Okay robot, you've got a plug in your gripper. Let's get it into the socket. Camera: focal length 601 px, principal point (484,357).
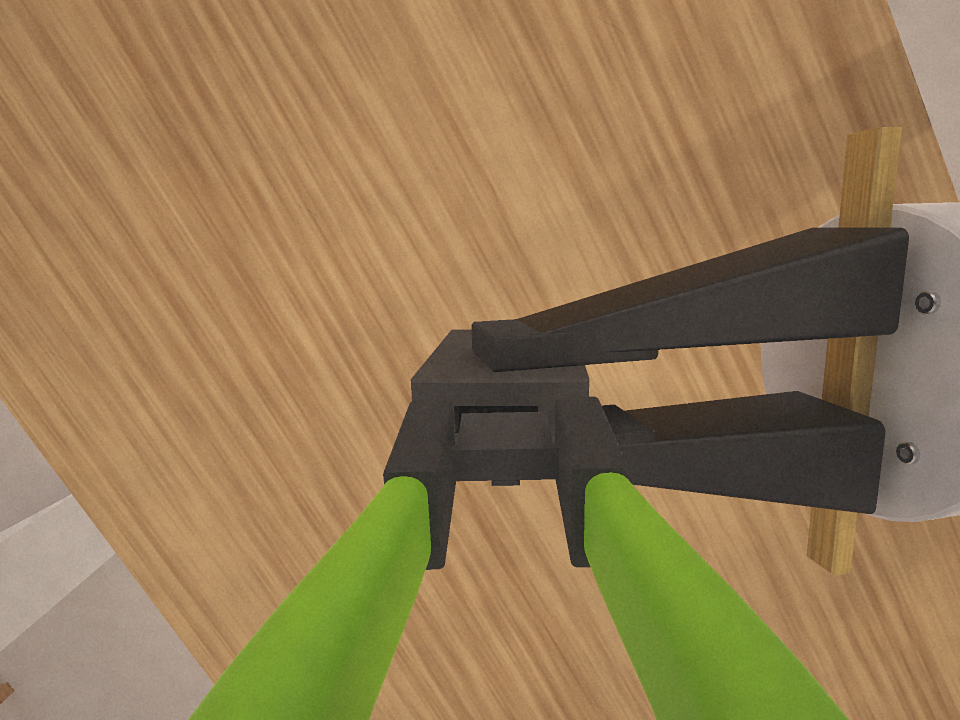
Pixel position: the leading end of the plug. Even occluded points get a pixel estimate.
(504,424)

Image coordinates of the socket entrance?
(496,419)

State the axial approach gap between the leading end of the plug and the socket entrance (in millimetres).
2.3

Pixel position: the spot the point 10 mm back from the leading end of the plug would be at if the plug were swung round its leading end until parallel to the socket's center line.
(500,443)

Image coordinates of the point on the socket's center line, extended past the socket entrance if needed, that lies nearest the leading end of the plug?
(495,423)

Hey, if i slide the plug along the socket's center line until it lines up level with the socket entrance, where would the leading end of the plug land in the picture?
(504,420)

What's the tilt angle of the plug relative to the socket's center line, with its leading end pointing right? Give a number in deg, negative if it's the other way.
-5

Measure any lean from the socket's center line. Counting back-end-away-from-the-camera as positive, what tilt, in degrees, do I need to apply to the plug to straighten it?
-4 degrees

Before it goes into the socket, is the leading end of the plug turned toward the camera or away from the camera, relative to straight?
toward

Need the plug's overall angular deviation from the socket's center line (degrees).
6
